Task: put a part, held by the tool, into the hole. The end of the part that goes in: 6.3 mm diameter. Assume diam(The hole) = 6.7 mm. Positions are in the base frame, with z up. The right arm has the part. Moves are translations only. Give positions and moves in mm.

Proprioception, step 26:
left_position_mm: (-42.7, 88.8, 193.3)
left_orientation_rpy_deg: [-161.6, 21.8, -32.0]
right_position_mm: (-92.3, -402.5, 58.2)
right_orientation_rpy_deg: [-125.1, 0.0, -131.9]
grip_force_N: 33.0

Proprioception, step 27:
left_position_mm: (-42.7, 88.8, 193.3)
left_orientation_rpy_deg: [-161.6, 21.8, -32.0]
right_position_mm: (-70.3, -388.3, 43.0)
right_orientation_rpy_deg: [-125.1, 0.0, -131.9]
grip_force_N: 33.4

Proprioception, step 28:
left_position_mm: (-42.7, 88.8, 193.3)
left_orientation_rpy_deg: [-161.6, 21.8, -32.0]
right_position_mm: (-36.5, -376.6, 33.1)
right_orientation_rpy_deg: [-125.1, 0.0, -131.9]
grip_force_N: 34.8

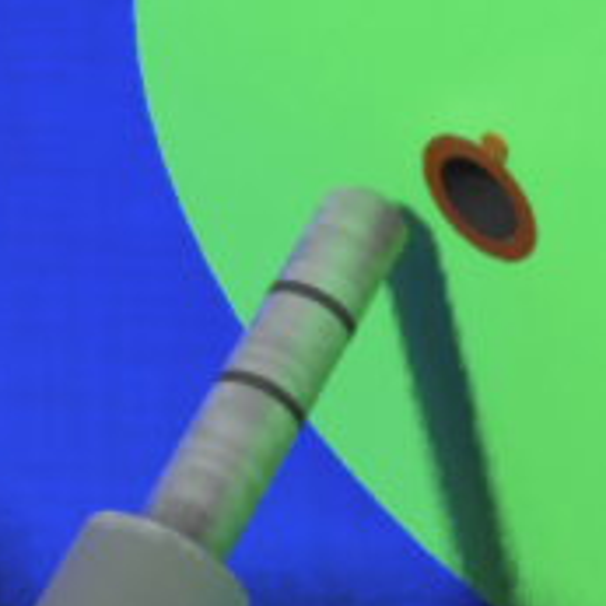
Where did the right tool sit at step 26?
(-92.3, -402.5, 58.2)
